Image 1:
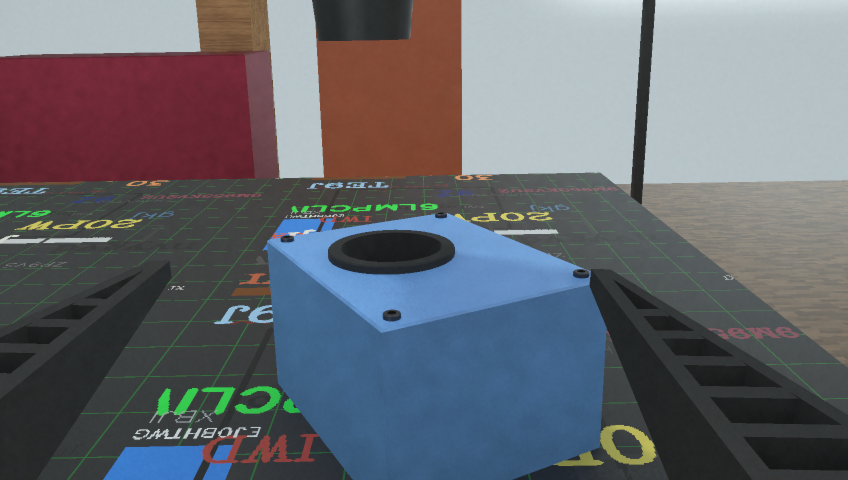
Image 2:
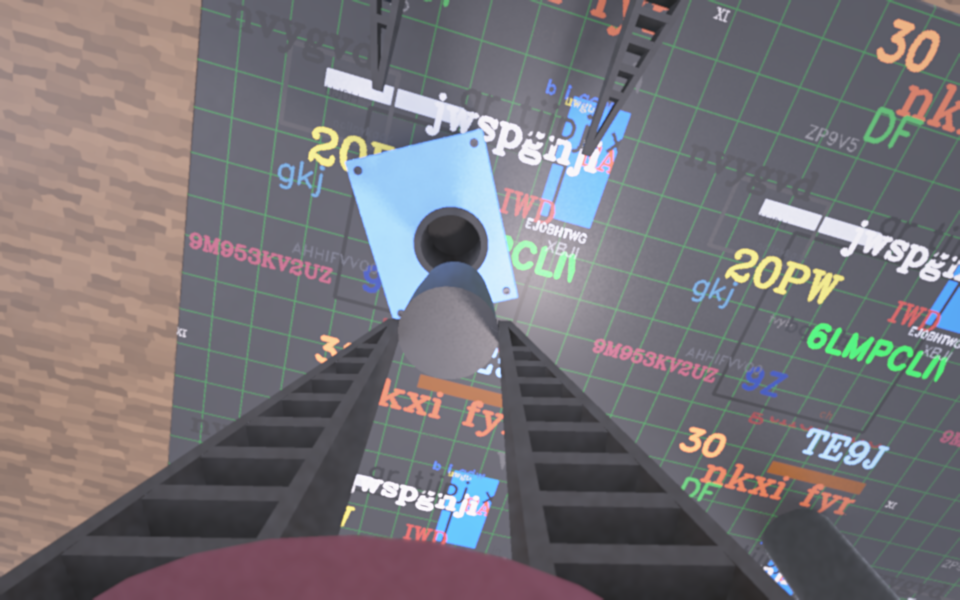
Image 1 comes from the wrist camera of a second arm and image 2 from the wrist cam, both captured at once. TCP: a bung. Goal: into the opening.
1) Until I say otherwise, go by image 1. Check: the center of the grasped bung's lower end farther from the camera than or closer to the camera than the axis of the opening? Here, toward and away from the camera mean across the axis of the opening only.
Farther

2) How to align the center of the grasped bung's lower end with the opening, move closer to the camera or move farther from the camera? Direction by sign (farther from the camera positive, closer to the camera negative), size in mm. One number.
-4.3

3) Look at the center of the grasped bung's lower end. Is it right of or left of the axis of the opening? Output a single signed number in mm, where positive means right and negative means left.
-6.1

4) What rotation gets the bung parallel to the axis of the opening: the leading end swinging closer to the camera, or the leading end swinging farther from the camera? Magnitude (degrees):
0°
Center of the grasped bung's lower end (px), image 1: (364, 39)
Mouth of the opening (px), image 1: (391, 246)
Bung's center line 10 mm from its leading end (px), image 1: (363, 4)
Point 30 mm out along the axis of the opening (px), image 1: (388, 151)
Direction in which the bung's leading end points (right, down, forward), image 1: [0.02, 0.96, 0.28]
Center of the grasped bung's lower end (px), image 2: (454, 294)
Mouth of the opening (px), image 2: (450, 245)
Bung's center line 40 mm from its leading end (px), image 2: (448, 333)
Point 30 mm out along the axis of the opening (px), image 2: (447, 260)
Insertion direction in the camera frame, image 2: [0.00, -0.34, 0.94]
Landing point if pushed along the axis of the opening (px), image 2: (460, 255)
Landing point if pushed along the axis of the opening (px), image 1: (371, 243)

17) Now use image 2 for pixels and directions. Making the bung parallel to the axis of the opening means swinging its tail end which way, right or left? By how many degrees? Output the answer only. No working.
0°
